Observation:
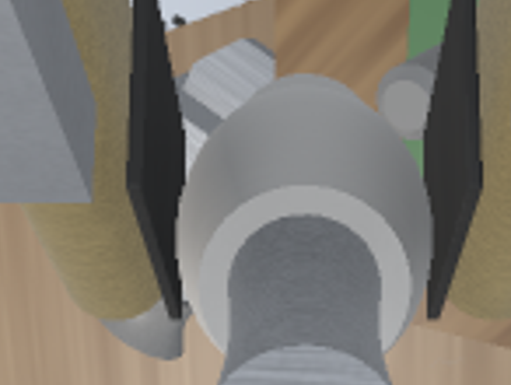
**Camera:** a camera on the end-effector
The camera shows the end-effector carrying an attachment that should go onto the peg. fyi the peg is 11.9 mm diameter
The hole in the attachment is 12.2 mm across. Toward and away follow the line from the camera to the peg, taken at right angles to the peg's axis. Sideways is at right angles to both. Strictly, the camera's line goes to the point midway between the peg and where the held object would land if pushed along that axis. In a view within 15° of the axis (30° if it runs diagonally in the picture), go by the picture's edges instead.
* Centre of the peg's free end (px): (406, 105)
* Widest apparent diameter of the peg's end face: 52 px
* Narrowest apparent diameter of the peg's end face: 46 px
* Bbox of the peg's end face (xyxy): [382, 80, 430, 131]
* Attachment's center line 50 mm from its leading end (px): (304, 257)
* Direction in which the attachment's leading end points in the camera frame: [0.00, -0.31, 0.95]
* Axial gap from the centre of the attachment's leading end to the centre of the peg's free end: 29.6 mm
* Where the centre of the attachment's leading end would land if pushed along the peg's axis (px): (398, 93)
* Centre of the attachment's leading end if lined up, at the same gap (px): (313, 160)
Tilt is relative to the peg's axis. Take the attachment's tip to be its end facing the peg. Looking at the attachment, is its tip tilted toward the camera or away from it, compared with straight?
away
